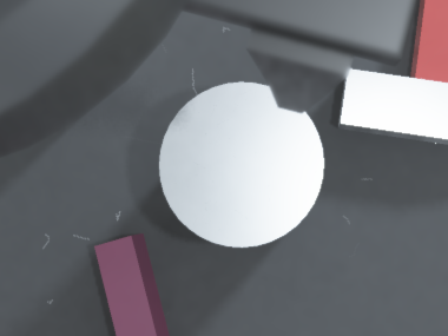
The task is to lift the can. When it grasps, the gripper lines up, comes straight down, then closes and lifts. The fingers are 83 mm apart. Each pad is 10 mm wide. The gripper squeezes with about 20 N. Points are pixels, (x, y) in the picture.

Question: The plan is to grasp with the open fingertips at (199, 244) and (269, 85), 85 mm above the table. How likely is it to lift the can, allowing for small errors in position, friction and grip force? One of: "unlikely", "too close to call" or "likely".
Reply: likely
